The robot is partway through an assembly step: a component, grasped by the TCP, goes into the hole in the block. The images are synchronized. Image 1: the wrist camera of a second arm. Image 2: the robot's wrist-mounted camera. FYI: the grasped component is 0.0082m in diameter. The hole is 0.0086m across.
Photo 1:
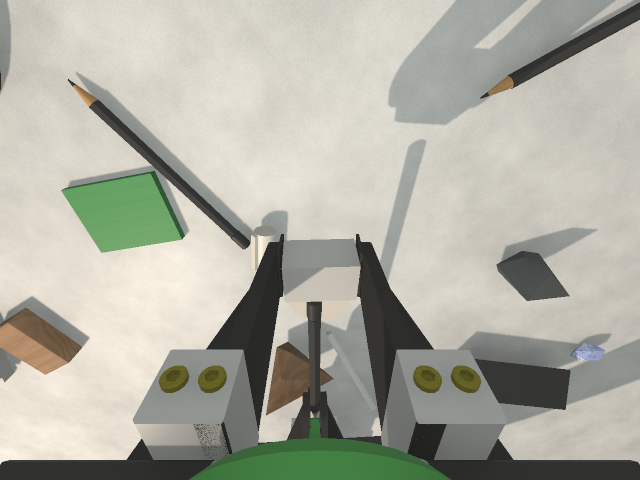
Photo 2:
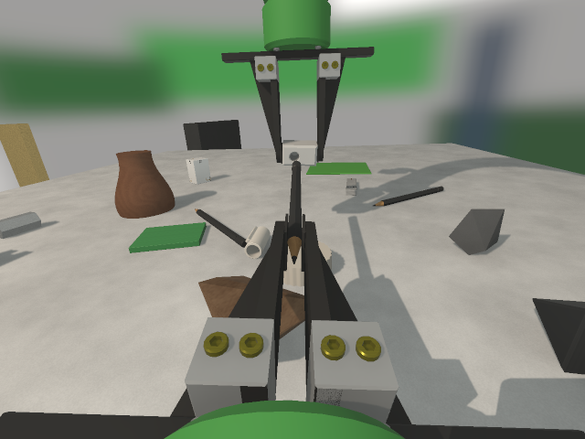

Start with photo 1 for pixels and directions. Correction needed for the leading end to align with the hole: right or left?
Left

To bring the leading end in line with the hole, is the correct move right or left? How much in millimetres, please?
Left, 2.0 mm

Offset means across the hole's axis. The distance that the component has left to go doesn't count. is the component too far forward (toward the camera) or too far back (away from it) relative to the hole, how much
too far back, 3.7 mm

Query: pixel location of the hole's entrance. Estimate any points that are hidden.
(310, 287)

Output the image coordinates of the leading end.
(314, 298)

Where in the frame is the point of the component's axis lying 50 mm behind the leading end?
(314, 353)

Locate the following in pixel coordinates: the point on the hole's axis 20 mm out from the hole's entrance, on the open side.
(310, 314)

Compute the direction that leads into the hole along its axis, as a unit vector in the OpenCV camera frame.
[0.01, -0.80, -0.60]

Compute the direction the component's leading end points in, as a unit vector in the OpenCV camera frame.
[0.01, -0.80, -0.60]

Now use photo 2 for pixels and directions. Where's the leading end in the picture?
(296, 164)

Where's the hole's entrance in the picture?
(294, 157)

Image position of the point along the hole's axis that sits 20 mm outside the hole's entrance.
(294, 163)

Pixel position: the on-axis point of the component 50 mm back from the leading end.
(296, 185)

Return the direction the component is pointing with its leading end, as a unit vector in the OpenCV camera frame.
[0.02, -0.48, 0.87]

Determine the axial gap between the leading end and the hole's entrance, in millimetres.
11.9 mm

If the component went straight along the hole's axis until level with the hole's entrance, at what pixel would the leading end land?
(296, 160)

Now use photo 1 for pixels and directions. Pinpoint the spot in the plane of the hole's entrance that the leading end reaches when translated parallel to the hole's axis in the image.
(313, 282)

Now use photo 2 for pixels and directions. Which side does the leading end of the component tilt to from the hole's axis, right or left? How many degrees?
0 degrees
